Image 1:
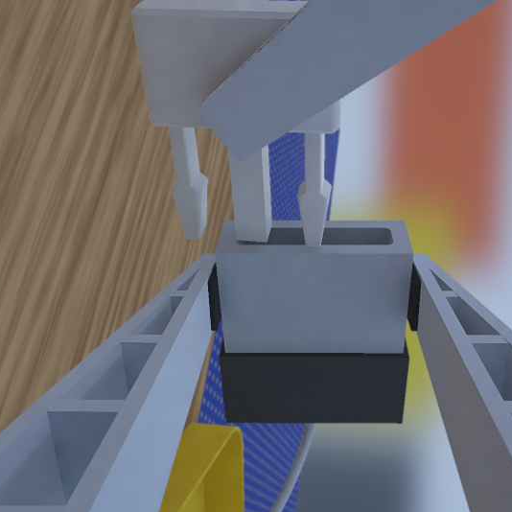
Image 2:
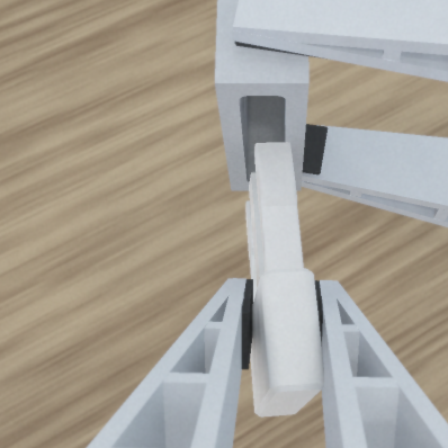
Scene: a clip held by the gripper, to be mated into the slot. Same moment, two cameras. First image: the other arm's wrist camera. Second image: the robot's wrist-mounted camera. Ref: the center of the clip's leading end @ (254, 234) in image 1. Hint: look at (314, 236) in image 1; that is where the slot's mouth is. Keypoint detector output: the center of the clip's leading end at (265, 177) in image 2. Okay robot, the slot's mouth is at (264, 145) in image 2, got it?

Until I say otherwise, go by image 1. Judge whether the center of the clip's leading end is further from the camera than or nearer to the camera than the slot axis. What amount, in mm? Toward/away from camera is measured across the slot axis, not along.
further, 1 mm
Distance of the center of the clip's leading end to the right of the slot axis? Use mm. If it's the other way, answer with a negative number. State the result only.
-15
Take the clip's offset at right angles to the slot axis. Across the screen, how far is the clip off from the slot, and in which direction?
15 mm to the left
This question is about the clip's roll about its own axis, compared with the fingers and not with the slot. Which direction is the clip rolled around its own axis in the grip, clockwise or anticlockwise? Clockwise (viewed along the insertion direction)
clockwise
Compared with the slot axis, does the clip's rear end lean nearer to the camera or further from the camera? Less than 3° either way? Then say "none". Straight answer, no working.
nearer
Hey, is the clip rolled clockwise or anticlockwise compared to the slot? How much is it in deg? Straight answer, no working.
clockwise, 6°
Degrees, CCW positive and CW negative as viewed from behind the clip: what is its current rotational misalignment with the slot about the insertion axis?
-6°
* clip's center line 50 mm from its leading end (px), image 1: (239, 19)
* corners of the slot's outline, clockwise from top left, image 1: (238, 227), (390, 227), (394, 245), (234, 244)
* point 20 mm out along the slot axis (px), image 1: (314, 158)
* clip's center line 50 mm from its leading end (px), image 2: (285, 392)
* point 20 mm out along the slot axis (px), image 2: (263, 232)
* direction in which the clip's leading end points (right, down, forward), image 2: [-0.08, -0.95, 0.30]
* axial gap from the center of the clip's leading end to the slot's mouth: 1 mm
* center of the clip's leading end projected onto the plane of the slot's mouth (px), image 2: (265, 175)
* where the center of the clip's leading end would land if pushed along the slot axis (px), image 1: (254, 236)
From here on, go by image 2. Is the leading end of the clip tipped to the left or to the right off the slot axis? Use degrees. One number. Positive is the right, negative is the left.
-5
